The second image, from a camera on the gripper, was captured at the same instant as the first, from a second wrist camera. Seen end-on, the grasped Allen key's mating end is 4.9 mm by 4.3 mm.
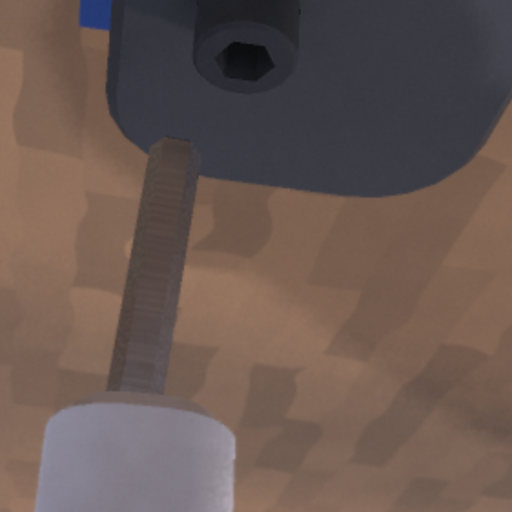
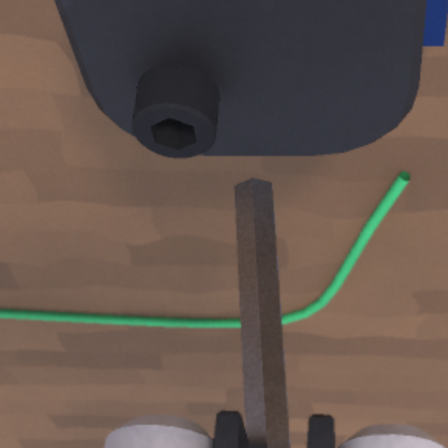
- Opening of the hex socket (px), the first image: (244, 62)
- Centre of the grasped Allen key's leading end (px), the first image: (176, 148)
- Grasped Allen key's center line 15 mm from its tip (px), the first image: (151, 293)
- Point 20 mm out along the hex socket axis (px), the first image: (230, 254)
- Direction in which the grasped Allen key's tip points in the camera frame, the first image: [0.14, -0.92, 0.37]
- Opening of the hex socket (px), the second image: (173, 134)
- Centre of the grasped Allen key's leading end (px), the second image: (253, 188)
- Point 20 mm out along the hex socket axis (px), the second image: (155, 287)
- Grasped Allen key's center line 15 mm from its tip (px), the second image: (260, 304)
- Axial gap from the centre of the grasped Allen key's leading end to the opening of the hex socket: 3.8 mm
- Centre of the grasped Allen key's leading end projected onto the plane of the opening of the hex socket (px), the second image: (255, 161)
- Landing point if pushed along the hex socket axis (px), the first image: (179, 115)

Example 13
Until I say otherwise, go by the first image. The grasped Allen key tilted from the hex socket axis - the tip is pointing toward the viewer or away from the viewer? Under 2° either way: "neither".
Toward

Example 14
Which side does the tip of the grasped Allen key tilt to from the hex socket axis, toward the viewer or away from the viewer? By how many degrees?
5° toward

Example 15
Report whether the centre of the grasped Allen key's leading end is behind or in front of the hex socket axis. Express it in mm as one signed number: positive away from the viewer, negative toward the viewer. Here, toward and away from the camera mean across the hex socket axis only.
8.4

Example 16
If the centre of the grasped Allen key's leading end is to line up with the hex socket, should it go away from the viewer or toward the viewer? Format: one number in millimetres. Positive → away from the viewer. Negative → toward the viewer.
-8.4

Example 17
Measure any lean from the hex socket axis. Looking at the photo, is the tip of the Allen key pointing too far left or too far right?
It's pointing too far right.

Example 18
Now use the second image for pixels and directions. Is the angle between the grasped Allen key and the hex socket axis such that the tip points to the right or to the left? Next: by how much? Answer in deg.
6° left

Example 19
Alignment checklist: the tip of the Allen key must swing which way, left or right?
right

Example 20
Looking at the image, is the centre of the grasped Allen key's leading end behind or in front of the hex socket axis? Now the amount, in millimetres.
3.1 mm behind
